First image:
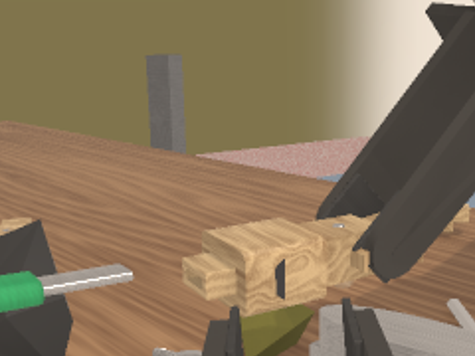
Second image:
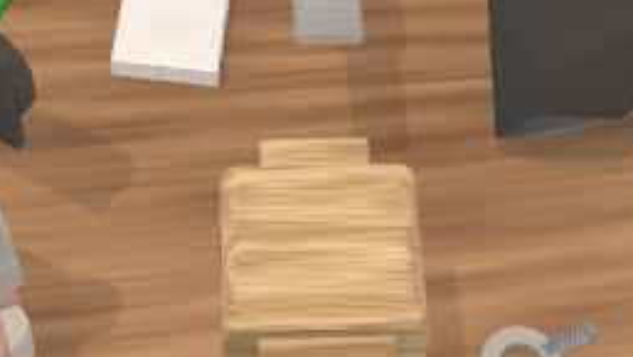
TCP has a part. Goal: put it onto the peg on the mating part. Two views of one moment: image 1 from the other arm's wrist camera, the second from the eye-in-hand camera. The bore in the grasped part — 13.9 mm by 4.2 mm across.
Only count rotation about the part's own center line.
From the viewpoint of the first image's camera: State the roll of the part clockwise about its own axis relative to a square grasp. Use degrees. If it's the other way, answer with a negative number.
-4.3
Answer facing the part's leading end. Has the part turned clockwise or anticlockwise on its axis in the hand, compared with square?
anticlockwise
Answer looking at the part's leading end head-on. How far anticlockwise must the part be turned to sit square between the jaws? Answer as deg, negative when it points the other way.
-4.3
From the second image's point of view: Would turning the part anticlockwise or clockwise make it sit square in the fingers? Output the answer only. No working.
anticlockwise
